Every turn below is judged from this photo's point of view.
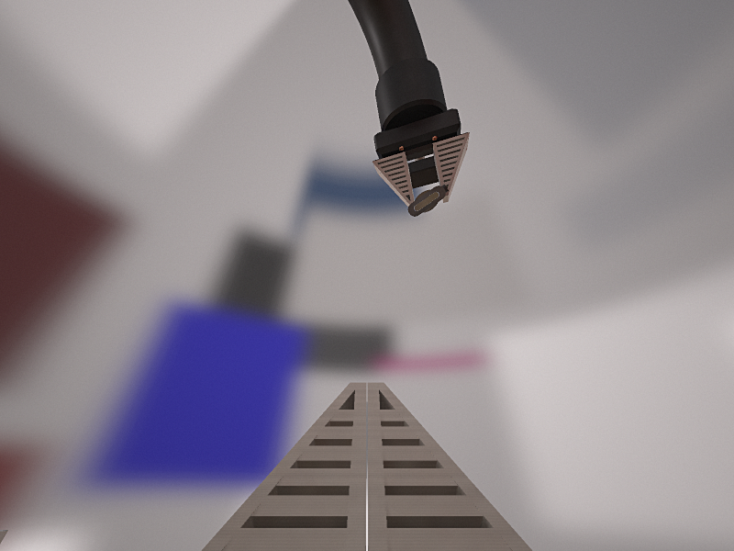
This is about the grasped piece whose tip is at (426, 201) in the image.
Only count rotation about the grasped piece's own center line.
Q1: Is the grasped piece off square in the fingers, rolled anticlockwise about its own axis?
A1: Yes
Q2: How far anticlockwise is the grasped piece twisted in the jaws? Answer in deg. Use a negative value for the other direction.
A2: 21
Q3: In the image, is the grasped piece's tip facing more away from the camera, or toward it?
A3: Toward
